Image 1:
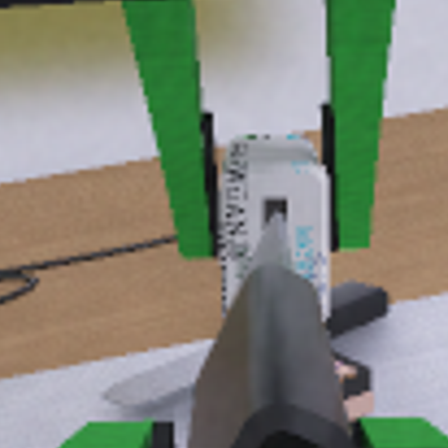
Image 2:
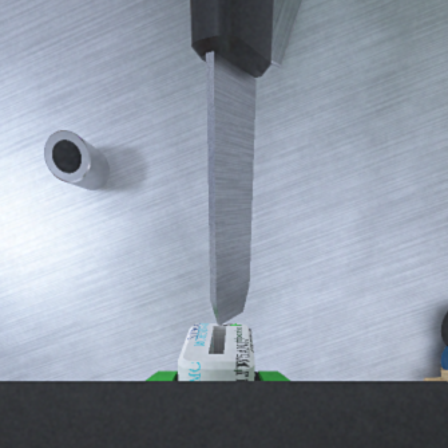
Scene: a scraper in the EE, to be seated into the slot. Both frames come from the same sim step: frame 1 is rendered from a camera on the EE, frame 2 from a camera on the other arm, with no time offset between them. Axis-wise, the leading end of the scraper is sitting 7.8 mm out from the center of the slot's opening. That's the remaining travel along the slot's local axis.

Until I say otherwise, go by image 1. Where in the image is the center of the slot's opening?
(275, 256)
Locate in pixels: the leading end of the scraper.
(255, 254)
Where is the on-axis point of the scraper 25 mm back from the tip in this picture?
(255, 283)
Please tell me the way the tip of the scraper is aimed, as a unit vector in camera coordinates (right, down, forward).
[-0.01, -0.34, 0.94]
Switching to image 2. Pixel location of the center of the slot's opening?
(218, 338)
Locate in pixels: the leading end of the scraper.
(231, 318)
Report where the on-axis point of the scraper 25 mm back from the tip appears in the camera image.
(232, 232)
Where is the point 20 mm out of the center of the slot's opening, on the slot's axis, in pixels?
(217, 276)
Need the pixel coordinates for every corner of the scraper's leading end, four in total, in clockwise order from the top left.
(217, 324), (240, 311), (243, 311), (220, 325)
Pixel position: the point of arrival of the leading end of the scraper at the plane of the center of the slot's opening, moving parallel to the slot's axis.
(230, 341)
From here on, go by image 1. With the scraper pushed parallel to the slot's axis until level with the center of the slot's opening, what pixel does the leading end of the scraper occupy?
(254, 246)
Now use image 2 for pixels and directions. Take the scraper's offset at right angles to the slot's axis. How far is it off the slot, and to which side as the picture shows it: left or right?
4.1 mm to the right
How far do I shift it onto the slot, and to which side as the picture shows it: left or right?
4.1 mm to the left
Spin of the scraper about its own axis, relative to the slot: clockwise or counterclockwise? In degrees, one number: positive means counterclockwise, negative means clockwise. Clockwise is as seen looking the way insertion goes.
-27
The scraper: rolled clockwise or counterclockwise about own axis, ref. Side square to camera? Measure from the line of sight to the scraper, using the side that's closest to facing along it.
Clockwise
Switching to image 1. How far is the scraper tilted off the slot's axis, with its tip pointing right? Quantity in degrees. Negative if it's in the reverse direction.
0
